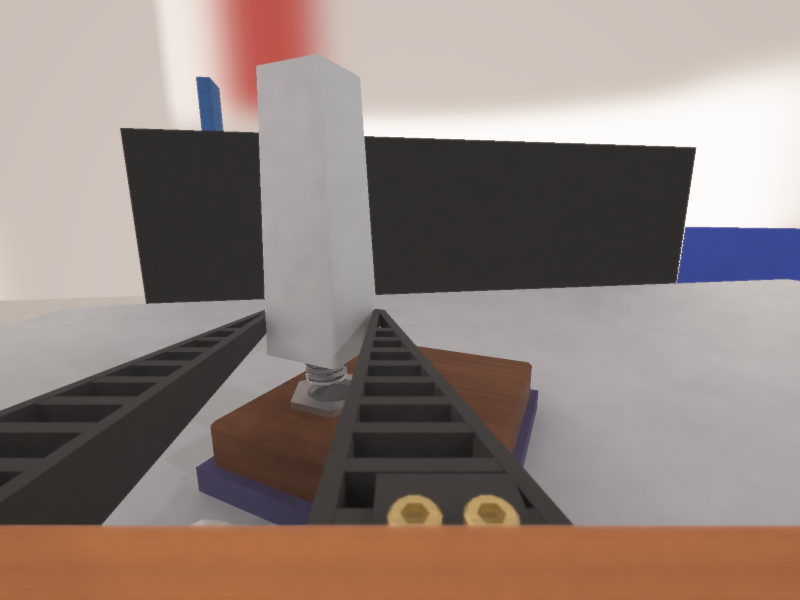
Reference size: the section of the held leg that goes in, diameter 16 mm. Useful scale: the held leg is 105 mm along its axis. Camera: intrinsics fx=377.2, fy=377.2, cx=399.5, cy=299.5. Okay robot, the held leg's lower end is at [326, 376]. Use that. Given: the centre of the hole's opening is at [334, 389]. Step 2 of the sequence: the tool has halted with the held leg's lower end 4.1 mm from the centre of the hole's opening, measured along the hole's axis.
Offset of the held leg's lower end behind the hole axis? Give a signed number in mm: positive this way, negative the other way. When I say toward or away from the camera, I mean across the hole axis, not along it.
3.0
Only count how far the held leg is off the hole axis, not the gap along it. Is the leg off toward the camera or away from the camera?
away from the camera
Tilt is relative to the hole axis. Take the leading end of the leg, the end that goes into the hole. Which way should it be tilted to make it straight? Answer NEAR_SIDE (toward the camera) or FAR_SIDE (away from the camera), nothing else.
NEAR_SIDE
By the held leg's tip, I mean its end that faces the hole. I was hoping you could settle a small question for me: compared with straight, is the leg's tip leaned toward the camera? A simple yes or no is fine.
No
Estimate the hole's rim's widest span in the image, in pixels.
45
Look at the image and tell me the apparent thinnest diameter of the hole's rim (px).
19
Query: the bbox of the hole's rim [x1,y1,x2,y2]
[311, 380, 356, 399]
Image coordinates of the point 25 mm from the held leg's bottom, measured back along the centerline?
[323, 314]
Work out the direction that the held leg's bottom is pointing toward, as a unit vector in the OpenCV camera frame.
[0.00, 0.97, 0.25]
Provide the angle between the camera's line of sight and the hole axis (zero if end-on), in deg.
65
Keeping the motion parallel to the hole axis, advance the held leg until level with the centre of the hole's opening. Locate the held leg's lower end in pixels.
[327, 386]
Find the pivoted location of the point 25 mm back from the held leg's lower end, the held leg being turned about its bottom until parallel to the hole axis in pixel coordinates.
[323, 314]
